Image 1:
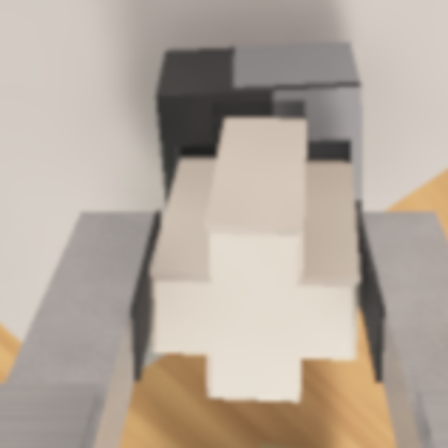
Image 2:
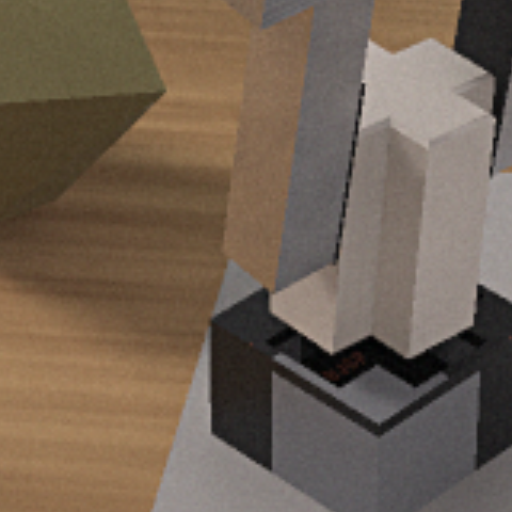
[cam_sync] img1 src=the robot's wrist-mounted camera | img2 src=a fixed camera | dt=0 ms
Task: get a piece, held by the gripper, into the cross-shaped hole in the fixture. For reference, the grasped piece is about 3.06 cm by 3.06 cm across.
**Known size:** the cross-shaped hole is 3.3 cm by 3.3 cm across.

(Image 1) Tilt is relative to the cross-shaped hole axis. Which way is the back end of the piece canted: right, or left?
It's canted left.
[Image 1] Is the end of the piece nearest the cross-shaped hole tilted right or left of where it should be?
right
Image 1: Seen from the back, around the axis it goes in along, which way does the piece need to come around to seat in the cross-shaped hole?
Counterclockwise
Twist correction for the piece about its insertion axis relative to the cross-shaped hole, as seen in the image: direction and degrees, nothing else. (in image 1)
counterclockwise 3°
